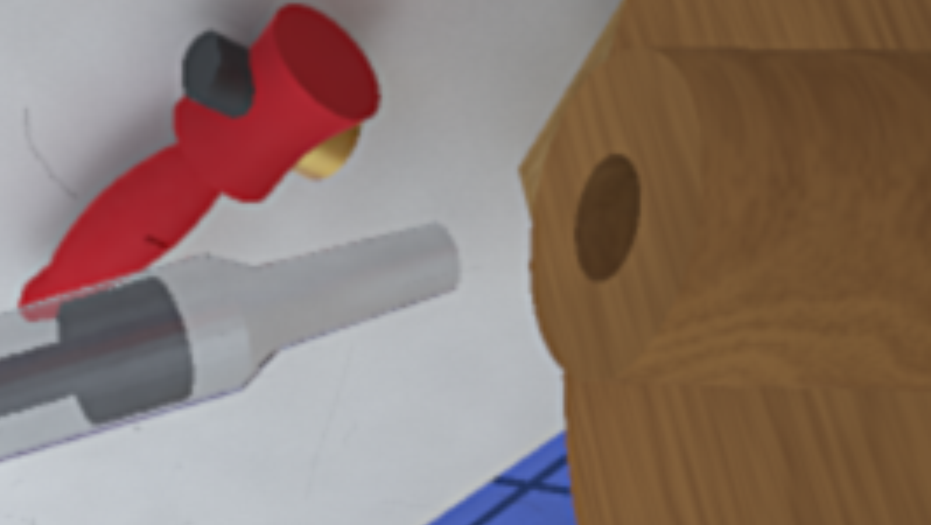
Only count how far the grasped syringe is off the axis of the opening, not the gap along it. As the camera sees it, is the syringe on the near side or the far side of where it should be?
the near side
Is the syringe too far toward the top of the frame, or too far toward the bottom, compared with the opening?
Too far toward the bottom
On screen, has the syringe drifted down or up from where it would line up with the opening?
Down
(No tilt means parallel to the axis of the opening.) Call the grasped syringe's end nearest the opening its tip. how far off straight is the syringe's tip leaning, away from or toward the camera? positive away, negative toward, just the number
+6.1°
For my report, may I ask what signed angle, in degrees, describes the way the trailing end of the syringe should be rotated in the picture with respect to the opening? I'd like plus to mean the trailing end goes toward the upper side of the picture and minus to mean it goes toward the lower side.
+17.8°
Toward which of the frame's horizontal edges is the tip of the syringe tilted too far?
Toward the top edge
